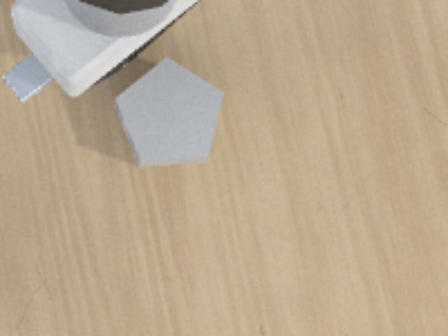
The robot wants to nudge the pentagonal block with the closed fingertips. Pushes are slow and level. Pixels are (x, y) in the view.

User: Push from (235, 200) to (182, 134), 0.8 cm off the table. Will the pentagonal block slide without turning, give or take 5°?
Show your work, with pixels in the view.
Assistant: In the view, it goes mostly up.
The center of mass is at (169, 116).
The push's line passes through the center of mass.
Pushing up, through the center of mass, slides it with almost no turn.
Answer: Yes.
